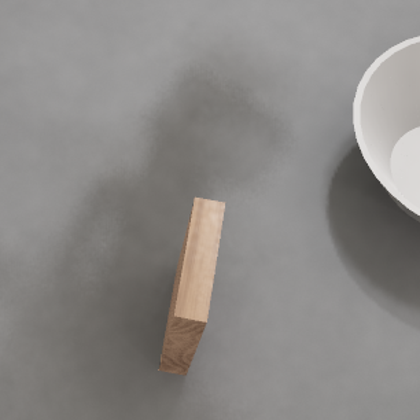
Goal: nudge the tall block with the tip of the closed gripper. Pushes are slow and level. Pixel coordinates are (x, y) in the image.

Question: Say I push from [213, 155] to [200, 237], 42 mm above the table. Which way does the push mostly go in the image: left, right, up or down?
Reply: down

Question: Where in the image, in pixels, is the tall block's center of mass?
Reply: [190, 291]

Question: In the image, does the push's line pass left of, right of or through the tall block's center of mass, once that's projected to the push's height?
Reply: Through it

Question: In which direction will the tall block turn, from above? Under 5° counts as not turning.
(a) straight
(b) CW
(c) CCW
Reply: a
